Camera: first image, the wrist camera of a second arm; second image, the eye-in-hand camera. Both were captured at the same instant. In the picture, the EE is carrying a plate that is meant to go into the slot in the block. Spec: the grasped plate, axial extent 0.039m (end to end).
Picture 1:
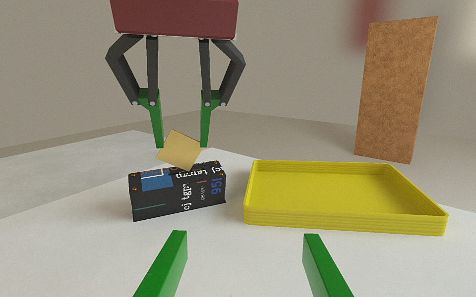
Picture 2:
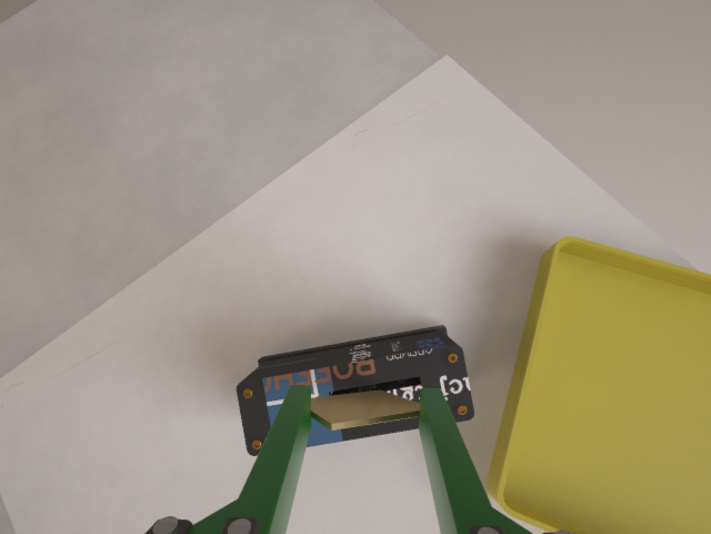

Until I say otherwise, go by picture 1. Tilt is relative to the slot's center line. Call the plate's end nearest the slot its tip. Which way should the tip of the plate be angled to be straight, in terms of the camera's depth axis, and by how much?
Away from the camera, 7°

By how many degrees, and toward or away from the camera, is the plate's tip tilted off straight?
7 degrees, toward the camera.

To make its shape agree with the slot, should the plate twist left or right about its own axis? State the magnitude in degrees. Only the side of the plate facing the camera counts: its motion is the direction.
right, 11°

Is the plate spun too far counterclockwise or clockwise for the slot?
Clockwise

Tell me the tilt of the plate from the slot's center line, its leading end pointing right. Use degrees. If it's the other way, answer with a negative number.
-29

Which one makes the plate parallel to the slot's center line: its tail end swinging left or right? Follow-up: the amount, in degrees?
left, 29°

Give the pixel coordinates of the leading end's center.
[172, 164]

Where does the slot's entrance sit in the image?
[186, 171]

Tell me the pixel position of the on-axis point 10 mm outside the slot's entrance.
[186, 164]

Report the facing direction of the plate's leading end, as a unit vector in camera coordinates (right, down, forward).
[-0.52, 0.81, 0.28]

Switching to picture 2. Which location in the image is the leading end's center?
[339, 397]

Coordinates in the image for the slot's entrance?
[374, 388]

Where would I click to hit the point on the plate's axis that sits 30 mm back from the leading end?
[373, 412]

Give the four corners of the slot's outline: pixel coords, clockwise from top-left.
[328, 391], [419, 376], [421, 384], [330, 400]

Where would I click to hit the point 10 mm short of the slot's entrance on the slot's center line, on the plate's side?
[375, 395]

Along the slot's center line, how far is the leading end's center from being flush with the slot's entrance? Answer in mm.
11.4 mm

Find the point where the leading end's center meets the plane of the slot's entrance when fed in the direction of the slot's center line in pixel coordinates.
[341, 389]

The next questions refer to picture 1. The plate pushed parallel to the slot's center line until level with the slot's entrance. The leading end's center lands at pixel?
[173, 172]

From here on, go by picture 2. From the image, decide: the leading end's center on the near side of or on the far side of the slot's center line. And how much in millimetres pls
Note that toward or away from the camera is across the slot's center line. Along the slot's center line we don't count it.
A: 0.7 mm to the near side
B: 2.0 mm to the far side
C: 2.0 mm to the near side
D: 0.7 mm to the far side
B

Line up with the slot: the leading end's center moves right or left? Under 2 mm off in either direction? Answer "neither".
right

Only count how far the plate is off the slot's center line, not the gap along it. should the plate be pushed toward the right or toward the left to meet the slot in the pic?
toward the right
